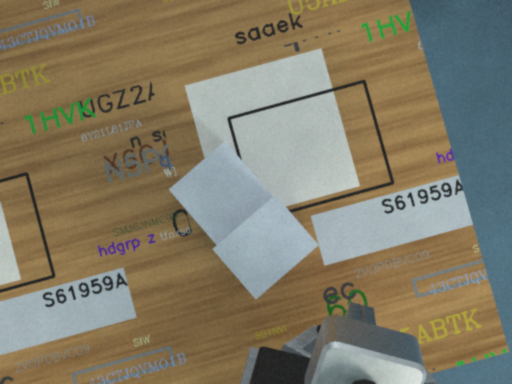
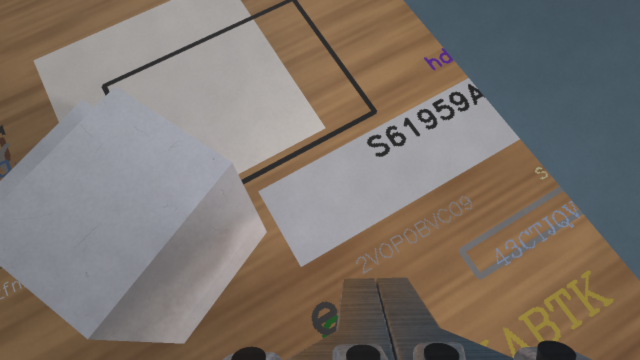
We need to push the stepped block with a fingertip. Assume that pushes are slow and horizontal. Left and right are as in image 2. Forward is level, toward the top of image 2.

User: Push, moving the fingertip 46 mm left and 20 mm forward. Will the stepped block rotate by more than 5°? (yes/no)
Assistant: no

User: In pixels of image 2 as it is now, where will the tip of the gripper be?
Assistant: (157, 217)

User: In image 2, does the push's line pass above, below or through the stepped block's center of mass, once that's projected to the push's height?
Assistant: Through it

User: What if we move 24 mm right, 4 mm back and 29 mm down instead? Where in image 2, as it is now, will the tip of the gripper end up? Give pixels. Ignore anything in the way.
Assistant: (457, 338)

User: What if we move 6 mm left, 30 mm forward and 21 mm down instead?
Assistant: (339, 204)

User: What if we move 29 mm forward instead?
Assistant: (369, 179)

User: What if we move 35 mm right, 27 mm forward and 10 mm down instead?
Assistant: (512, 200)

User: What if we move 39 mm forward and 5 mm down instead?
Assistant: (365, 145)
